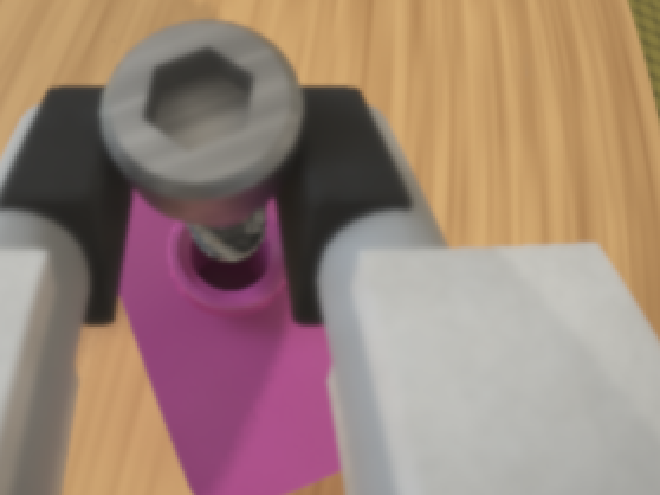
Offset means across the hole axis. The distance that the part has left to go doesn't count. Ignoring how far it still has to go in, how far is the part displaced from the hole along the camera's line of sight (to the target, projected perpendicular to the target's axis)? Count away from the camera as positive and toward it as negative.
+2 mm
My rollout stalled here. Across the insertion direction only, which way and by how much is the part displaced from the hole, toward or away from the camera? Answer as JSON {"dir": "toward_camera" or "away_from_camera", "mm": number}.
{"dir": "away_from_camera", "mm": 2}
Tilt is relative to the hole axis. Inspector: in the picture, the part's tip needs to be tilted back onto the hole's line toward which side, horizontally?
Left
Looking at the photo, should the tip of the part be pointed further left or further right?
It should be pointed further left.
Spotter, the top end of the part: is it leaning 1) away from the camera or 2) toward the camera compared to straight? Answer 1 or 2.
2
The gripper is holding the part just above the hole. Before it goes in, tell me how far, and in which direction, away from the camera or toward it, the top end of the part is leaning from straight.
8 degrees, toward the camera
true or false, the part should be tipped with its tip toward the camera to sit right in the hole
true
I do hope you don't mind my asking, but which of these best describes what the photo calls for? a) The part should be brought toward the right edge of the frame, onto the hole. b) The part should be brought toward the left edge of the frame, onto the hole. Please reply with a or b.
a
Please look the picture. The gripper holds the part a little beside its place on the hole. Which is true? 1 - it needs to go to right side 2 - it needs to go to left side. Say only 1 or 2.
1
